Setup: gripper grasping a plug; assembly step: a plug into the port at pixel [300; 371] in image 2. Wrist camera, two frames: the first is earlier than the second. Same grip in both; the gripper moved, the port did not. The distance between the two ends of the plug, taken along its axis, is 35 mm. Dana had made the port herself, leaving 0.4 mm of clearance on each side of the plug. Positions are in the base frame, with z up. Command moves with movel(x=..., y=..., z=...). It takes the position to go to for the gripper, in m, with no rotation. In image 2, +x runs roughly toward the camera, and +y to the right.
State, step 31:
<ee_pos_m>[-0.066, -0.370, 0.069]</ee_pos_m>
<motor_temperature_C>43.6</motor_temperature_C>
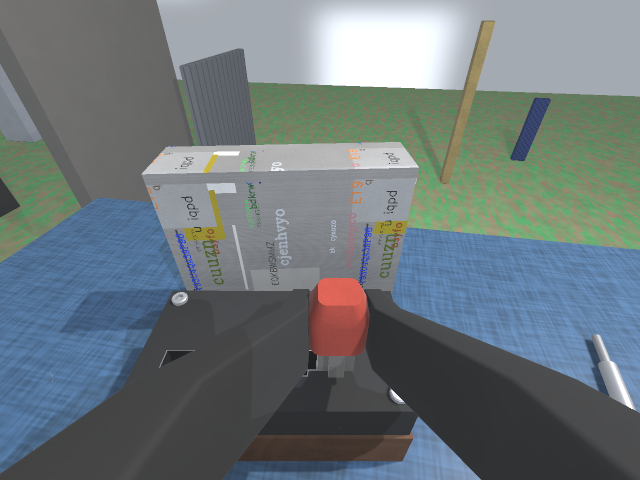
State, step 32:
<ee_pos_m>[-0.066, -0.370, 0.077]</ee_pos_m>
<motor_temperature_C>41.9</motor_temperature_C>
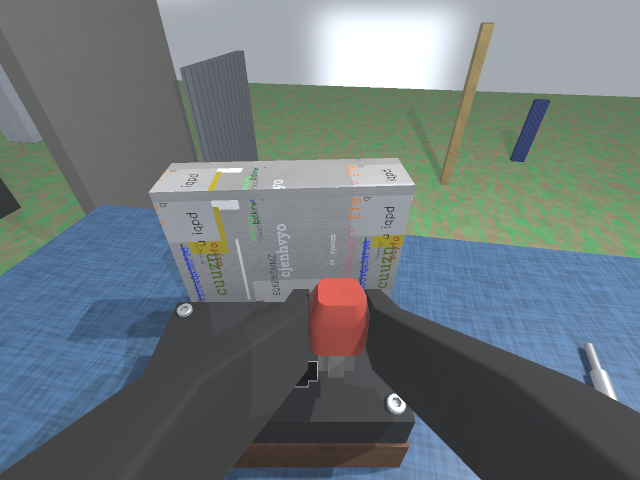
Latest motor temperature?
41.9 C
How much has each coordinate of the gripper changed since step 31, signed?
[0.000, 0.000, 0.008]
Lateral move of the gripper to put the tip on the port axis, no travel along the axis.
movel(x=-0.071, y=-0.383, z=0.077)
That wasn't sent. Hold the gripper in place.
movel(x=-0.066, y=-0.370, z=0.077)
